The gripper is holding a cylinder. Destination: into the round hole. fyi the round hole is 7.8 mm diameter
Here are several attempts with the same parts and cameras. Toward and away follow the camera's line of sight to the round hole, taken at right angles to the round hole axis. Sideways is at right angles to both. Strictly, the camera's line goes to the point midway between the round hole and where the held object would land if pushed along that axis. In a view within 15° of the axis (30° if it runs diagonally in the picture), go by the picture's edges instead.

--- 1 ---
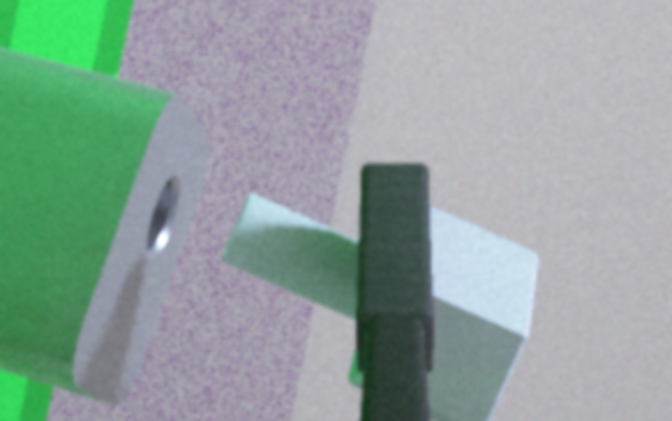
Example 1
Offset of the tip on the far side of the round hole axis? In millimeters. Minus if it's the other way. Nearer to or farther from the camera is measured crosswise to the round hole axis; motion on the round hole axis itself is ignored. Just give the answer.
-4.7
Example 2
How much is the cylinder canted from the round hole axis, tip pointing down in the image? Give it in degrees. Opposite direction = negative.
-8
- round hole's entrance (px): (163, 216)
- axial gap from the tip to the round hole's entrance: 9.4 mm

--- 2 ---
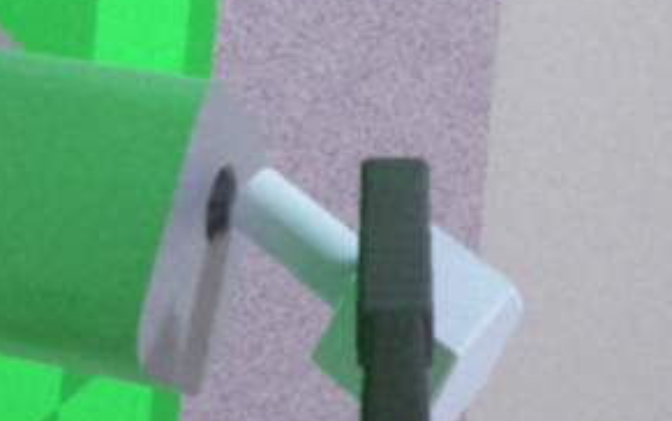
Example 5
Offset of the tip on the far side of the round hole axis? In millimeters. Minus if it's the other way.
1.5
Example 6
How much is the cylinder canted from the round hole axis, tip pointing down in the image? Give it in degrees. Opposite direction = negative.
-26
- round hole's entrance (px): (221, 205)
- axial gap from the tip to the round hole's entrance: 2.9 mm

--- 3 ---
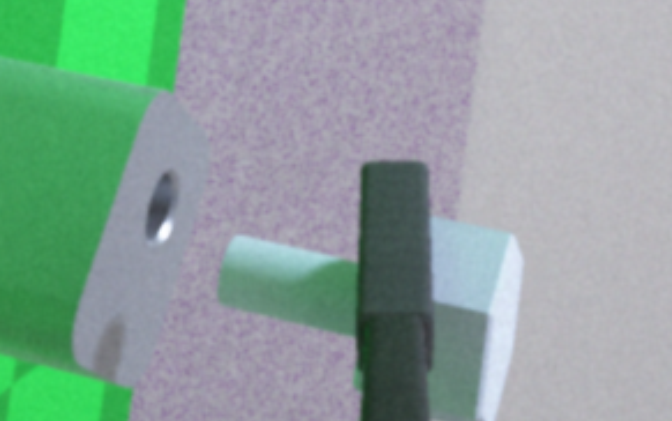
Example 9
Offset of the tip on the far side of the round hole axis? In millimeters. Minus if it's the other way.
-5.3
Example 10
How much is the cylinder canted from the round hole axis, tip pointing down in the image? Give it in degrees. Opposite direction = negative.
0
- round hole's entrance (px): (162, 207)
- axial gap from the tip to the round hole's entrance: 11.7 mm

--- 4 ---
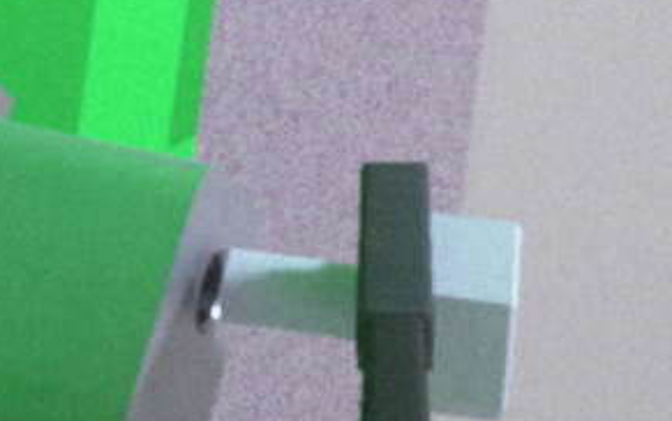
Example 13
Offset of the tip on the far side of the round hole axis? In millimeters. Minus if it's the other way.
-1.0
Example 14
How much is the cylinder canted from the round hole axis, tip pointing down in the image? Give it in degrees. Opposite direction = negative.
5
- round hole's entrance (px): (213, 291)
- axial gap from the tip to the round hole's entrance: 1.8 mm

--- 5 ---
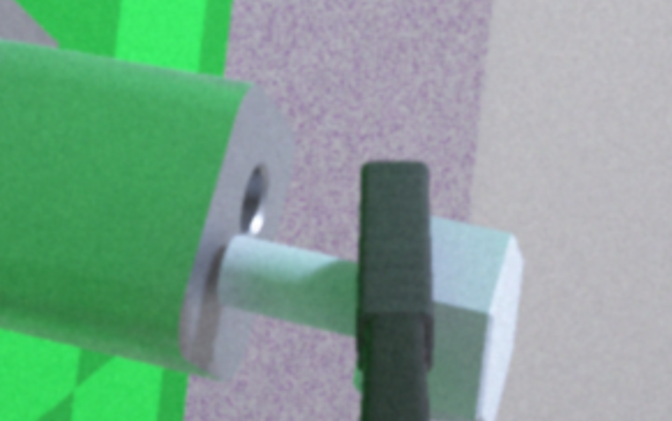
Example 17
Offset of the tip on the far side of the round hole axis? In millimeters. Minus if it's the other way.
-7.3
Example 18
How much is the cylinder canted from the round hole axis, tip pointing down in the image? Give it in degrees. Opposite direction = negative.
-1
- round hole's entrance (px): (254, 201)
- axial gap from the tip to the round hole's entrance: 1.3 mm

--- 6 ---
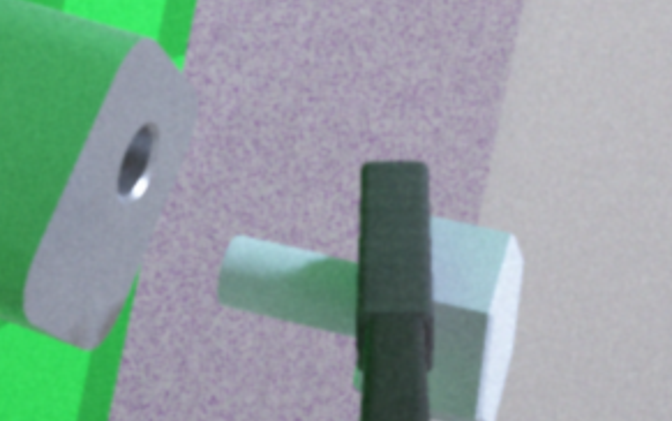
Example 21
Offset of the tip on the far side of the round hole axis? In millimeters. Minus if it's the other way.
8.5
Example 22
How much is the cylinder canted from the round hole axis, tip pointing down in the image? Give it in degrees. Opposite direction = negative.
5
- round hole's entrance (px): (138, 162)
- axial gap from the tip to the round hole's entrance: 11.2 mm

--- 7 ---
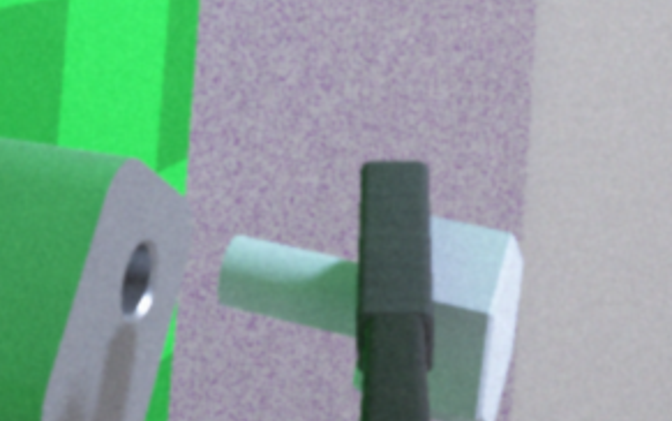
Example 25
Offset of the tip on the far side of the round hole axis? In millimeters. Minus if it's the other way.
-1.5
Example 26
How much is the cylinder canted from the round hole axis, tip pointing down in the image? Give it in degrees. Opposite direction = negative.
-3
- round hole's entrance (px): (140, 280)
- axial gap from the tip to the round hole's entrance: 11.2 mm

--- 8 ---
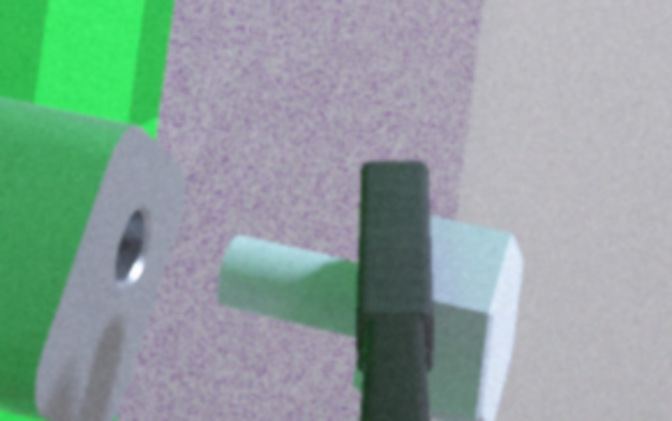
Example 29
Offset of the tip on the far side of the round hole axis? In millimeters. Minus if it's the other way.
0.0
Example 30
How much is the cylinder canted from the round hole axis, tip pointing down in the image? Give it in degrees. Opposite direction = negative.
0
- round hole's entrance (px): (134, 247)
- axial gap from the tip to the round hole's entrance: 11.8 mm
